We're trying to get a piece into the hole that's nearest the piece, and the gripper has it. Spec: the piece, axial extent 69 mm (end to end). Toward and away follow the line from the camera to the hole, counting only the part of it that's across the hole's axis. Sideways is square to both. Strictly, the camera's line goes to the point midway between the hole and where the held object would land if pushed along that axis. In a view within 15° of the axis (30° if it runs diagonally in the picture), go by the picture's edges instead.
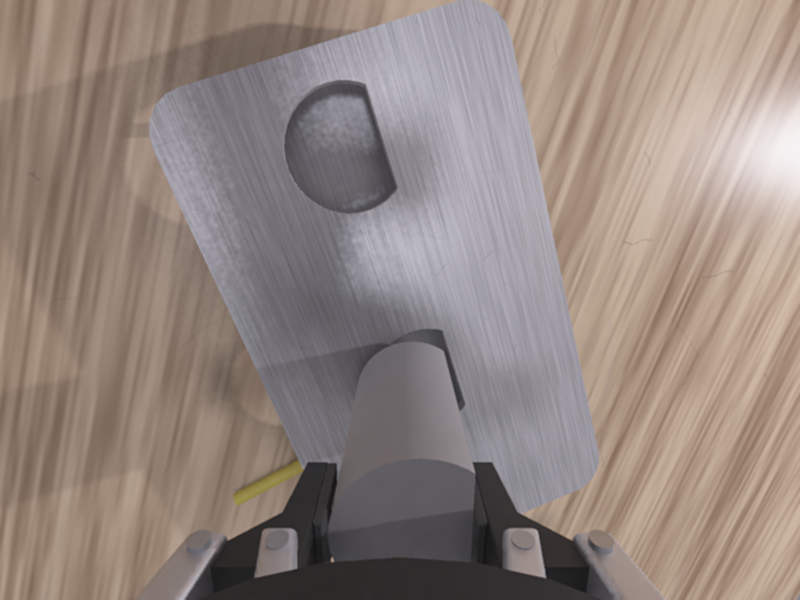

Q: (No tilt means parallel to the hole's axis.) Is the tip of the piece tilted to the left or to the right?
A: The tip is tilted to the right.
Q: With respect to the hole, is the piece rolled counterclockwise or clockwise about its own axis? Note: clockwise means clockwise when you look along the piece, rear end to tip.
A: Clockwise
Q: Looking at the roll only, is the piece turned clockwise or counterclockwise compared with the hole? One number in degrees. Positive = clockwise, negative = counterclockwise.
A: 18
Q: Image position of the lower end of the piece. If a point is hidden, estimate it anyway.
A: (411,392)
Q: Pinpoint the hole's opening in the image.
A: (425,379)
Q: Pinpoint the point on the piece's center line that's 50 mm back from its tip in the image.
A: (416,480)
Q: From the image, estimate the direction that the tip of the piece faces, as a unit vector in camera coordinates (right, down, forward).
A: [0.00, -0.26, 0.96]
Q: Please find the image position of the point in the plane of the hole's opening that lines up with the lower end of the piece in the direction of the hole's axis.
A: (409,386)
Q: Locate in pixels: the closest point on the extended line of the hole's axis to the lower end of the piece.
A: (428,385)
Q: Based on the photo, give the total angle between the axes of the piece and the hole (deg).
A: 10°
